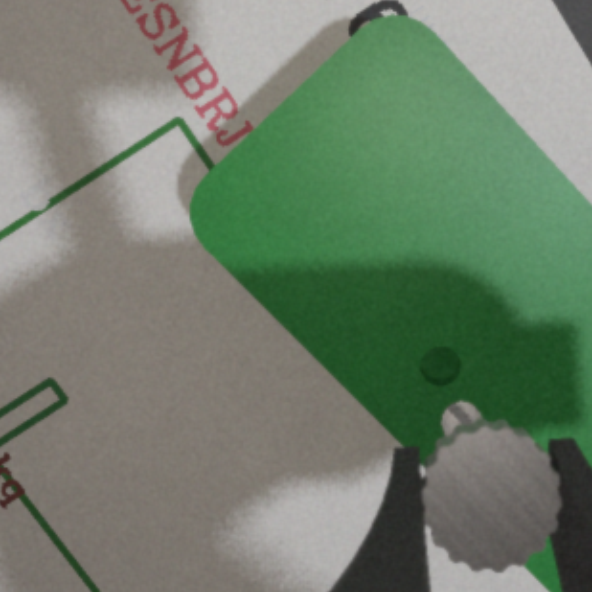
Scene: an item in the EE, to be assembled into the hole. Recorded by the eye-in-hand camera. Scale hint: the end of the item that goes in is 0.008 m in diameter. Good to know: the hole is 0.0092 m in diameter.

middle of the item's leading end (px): (461, 420)
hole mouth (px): (440, 366)
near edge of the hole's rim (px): (436, 346)
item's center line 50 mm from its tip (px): (489, 494)
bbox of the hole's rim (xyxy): [420, 346, 460, 385]
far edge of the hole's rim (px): (444, 385)
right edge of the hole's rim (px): (460, 362)
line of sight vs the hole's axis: 19.2 degrees
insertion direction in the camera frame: [-0.06, -0.11, 0.99]
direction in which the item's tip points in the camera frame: [-0.05, 0.09, 0.99]
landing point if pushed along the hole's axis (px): (452, 381)
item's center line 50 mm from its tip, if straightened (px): (492, 566)
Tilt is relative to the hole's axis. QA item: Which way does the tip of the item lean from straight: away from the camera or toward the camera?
The tip leans 11.3° away from the camera.
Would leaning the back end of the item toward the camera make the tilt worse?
Yes
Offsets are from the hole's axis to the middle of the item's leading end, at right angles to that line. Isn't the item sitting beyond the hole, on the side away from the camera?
Yes
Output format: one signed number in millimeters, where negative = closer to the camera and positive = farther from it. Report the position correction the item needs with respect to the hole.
-4.0
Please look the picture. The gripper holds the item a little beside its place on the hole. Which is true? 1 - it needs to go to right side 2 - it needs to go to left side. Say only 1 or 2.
2
